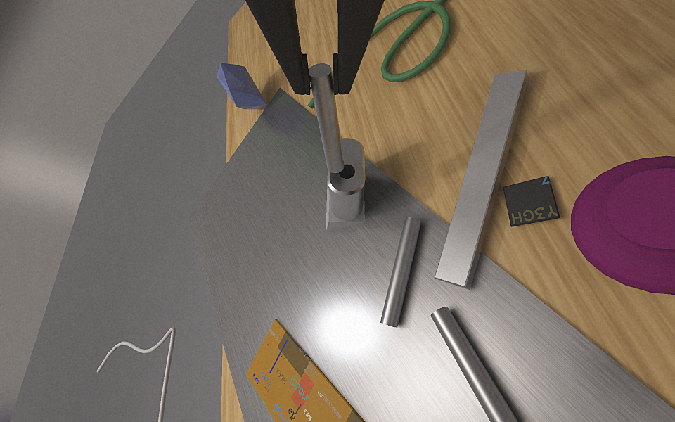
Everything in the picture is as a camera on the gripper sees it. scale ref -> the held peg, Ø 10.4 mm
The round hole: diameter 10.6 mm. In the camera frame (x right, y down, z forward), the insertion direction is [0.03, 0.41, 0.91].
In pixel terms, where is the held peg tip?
(335, 166)

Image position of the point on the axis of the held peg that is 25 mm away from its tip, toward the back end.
(330, 136)

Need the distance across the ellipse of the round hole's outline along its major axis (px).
17

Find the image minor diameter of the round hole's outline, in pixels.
14

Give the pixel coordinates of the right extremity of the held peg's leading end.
(344, 165)

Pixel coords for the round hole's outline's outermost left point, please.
(338, 171)

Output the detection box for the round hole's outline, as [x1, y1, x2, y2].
[338, 164, 355, 178]

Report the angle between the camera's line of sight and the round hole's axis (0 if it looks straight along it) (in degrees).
32

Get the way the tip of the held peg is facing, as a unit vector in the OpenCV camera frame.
[0.10, 0.53, 0.84]

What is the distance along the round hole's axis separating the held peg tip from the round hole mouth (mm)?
7

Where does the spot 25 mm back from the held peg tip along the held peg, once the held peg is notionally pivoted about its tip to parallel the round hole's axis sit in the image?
(334, 141)

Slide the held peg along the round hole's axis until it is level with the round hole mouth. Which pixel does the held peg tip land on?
(336, 172)

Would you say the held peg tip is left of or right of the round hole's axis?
left

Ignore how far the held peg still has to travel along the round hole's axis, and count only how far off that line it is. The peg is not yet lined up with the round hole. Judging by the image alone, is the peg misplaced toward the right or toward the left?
Toward the left

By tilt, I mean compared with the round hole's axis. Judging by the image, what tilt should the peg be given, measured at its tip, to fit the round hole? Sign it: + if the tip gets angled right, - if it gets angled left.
-4°

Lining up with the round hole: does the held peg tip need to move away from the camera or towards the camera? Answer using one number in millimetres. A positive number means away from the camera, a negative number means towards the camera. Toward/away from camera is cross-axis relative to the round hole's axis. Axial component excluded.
1

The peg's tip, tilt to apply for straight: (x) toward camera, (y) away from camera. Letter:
y

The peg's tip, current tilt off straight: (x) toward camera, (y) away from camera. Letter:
x
